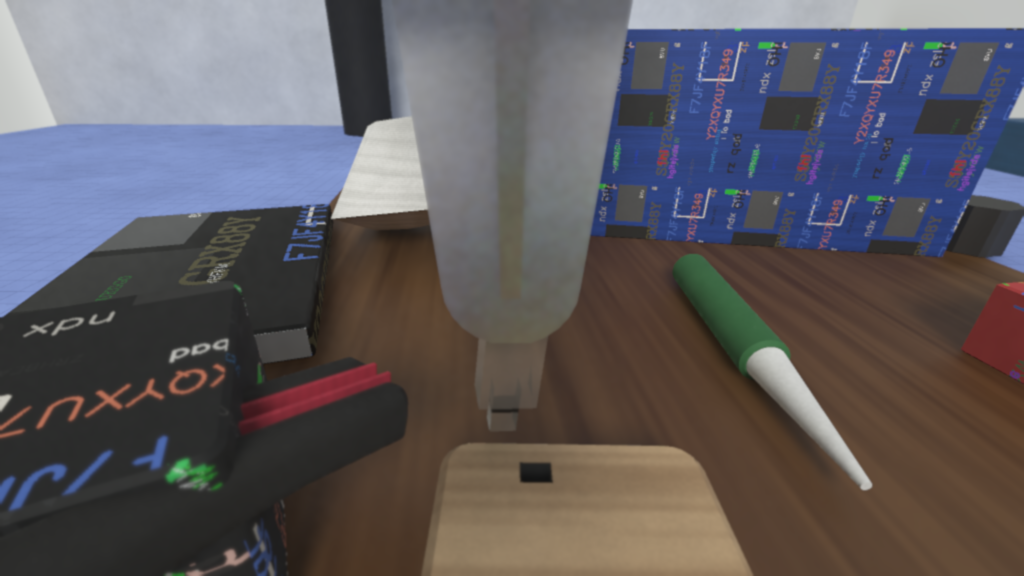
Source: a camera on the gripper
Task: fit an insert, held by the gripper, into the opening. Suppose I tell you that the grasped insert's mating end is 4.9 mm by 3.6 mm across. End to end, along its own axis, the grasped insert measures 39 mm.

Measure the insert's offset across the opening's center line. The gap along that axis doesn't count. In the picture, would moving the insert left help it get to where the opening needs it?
No
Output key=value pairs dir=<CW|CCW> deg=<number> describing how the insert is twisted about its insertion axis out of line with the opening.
dir=CCW deg=10
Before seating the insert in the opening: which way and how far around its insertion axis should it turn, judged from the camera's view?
clockwise 10°
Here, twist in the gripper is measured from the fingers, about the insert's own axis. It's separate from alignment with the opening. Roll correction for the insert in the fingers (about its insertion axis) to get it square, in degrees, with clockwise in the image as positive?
10°
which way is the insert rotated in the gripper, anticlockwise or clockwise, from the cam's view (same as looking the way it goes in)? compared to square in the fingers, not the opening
anticlockwise
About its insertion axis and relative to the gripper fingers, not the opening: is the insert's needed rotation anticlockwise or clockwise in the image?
clockwise
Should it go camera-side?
Yes.
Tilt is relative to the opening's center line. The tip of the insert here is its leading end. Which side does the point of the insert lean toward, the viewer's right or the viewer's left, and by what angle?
The viewer's left, 5°
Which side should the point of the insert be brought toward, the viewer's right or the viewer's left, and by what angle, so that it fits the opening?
The viewer's right, 5°
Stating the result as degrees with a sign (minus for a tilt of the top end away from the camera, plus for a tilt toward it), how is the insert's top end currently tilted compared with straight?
-3°
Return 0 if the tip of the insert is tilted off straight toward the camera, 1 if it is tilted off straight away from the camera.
0
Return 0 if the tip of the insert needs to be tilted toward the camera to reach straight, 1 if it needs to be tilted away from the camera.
1
